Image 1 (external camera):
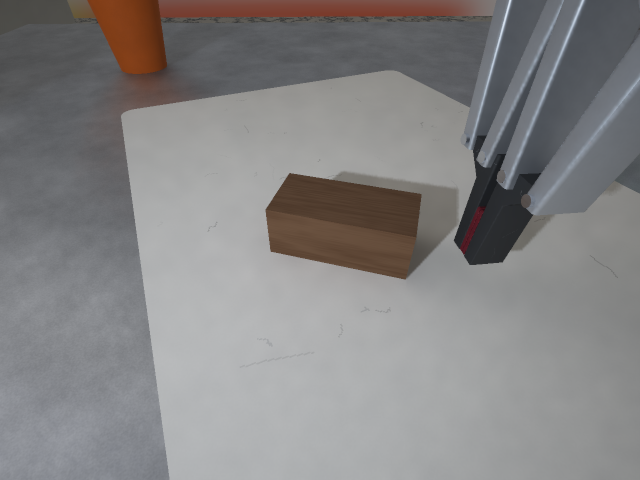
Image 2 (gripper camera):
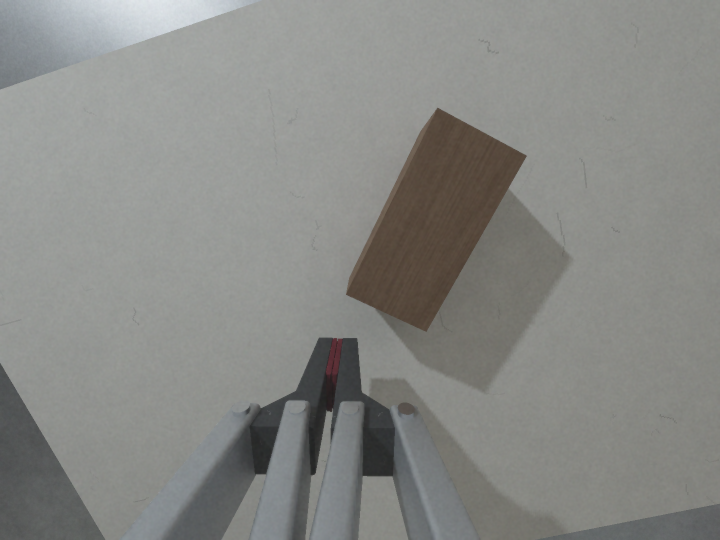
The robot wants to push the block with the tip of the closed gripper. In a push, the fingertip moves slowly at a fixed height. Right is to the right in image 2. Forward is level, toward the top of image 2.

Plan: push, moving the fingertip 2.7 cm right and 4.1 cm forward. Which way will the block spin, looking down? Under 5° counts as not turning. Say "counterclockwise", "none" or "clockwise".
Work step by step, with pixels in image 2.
The push goes from (338, 354) to (403, 261).
In image 2, it goes mostly up.
The center of mass is at (423, 226).
The push's line passes through the center of mass.
Pushing up, through the center of mass, slides it with almost no turn.
Answer: none

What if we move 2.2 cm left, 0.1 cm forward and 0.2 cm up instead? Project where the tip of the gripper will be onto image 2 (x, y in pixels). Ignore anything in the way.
(285, 353)

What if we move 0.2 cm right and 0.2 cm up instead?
(341, 357)
